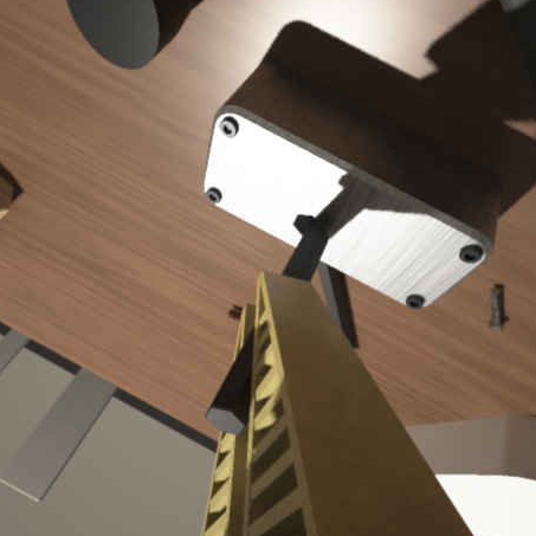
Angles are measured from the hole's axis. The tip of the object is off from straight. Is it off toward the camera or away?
away

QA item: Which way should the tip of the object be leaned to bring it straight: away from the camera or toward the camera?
The tip should be leaned 13° toward the camera.

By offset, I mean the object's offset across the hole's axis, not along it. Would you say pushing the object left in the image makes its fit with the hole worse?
No

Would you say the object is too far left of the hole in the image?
No

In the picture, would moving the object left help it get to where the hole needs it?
Yes
